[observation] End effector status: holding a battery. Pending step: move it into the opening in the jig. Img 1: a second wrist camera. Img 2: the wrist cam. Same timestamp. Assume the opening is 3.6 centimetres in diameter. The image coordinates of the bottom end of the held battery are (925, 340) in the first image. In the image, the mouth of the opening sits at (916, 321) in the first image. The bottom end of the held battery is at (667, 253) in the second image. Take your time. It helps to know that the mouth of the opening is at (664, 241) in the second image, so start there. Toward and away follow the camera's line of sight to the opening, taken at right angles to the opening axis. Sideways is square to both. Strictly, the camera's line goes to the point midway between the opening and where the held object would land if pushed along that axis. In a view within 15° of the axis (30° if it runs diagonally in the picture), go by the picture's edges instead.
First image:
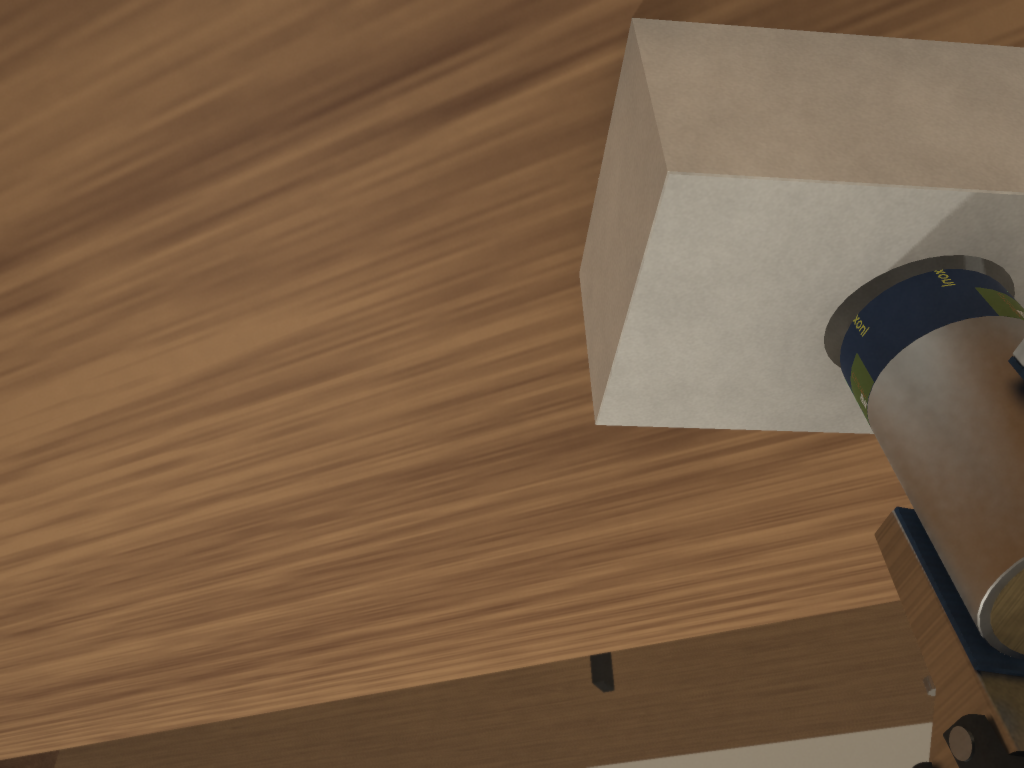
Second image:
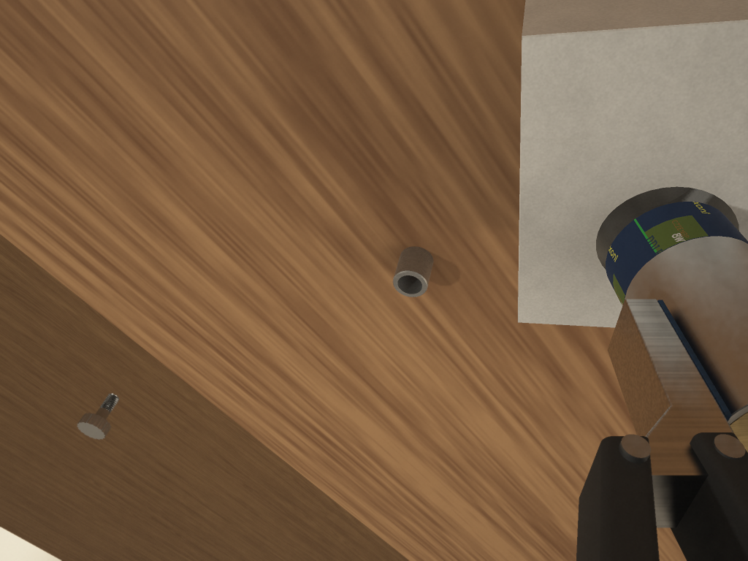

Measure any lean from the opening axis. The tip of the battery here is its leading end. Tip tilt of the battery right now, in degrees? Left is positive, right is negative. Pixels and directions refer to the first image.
+7°

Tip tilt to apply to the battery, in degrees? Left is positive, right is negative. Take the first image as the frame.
-7°

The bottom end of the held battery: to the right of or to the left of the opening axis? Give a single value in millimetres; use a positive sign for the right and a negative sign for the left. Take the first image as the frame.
0.0

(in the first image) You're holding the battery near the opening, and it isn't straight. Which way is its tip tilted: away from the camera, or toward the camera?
away

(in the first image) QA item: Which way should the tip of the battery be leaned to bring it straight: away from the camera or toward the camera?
The tip should be leaned 12° toward the camera.
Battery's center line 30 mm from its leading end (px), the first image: (997, 443)
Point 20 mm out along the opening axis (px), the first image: (952, 400)
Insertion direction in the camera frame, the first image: [-0.02, -0.78, 0.62]
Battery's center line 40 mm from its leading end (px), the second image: (739, 360)
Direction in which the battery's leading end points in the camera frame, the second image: [0.00, -0.62, 0.79]
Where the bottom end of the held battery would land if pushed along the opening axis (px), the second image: (664, 241)
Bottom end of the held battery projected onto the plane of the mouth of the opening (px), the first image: (916, 321)
